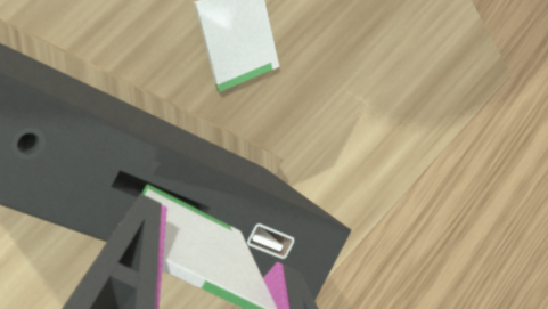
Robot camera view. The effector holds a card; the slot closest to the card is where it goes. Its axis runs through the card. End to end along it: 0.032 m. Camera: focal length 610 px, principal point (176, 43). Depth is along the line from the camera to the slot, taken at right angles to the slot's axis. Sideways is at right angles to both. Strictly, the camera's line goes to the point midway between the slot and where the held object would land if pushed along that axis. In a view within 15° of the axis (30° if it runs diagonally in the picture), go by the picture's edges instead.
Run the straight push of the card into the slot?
Not yet. Swing the card's tail end 11° right and 12° away from the camera, pivoting on its leading end. Move the card 2.8 mm left and 2.8 mm towards the camera. Then slide it straight in.

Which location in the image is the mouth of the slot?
(162, 197)

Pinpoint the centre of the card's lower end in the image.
(192, 211)

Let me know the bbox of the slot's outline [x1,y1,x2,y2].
[110, 169, 210, 223]

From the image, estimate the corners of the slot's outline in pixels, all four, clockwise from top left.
(119, 169), (210, 207), (202, 223), (110, 187)

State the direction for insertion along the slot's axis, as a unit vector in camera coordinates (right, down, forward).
[-0.38, -0.19, 0.90]

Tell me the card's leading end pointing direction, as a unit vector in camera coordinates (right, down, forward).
[-0.11, -0.15, 0.98]

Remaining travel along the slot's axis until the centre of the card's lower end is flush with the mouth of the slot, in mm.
8.0 mm

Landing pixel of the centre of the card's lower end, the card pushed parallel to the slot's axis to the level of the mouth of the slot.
(178, 196)

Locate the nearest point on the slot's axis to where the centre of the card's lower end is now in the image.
(175, 212)

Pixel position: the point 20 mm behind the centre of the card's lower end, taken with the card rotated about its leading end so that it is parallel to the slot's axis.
(234, 257)
